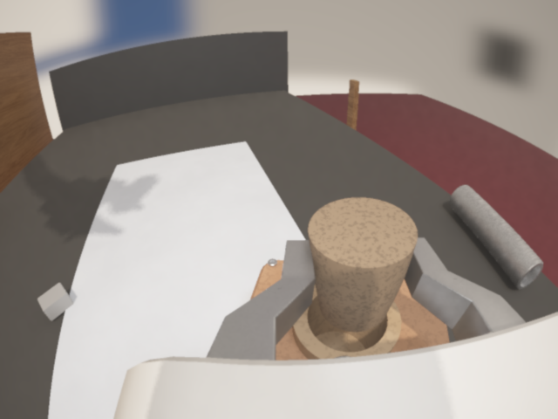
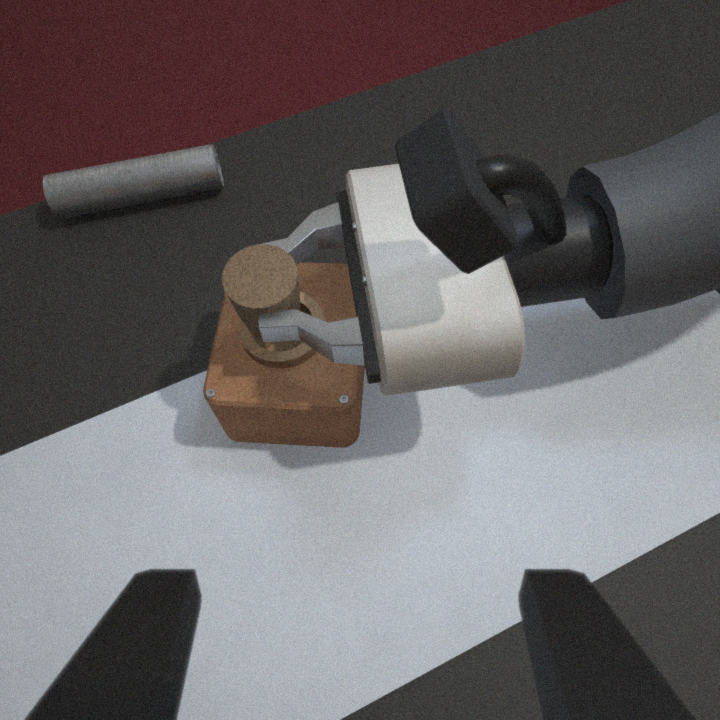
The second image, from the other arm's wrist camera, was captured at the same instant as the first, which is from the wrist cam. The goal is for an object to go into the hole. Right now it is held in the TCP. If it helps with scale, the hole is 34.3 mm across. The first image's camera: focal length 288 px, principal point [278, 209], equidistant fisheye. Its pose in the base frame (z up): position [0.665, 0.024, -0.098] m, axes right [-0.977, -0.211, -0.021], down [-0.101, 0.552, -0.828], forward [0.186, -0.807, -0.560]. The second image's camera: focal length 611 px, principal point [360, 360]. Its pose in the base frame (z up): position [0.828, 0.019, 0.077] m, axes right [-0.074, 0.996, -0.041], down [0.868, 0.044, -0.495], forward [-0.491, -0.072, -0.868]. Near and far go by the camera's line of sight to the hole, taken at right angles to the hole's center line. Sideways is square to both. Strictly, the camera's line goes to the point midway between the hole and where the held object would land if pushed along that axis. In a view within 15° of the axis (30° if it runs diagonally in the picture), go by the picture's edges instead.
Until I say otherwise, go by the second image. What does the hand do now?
Tilt the object's rear end 5 degrees further from the camera, pivoting on its leading end. Move the object 3.4 mm to the right and 3.1 mm nearer to the camera. Then guide it straight in.
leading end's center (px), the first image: [354, 302]
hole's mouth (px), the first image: [348, 316]
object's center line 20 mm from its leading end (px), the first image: [358, 269]
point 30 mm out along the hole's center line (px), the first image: [360, 266]
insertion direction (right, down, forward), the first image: [0.02, 0.83, 0.56]
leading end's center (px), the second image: [272, 316]
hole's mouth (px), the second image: [281, 324]
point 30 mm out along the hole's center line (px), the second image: [272, 291]
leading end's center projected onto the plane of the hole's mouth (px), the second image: [274, 321]
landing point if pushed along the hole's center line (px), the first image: [352, 308]
